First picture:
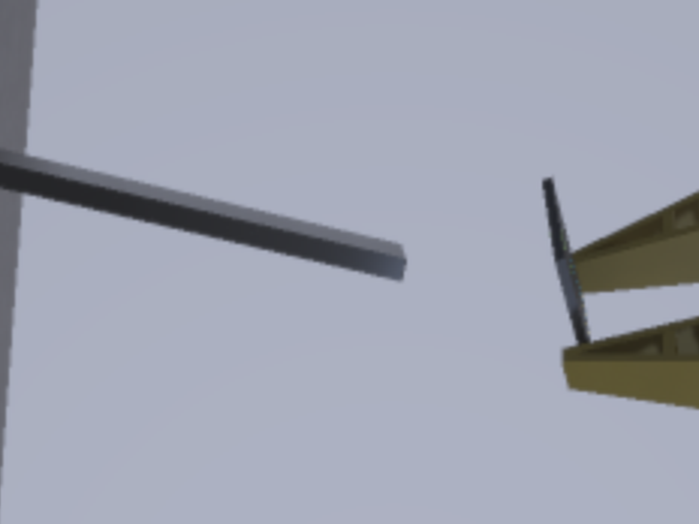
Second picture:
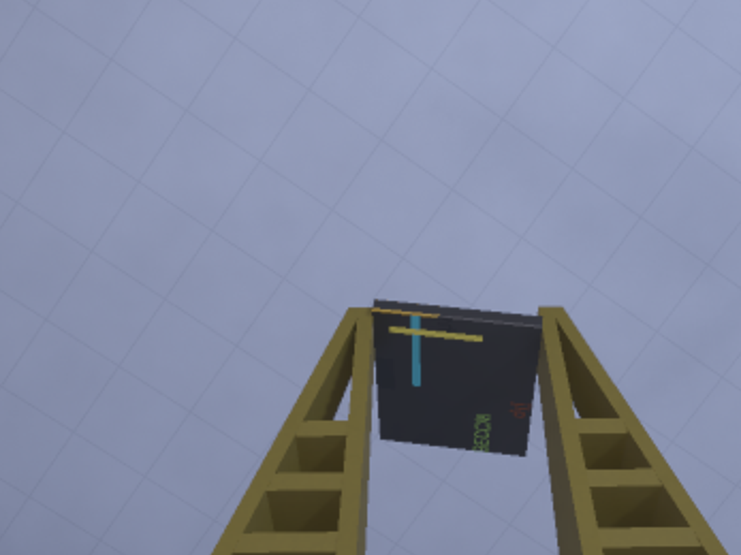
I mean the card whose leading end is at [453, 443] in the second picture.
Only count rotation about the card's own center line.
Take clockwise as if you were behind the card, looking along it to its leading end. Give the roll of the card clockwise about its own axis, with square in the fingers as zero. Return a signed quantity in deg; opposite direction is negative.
9

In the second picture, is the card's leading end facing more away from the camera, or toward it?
Away

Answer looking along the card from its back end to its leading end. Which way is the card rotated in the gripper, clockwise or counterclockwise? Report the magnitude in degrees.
Clockwise, 9°
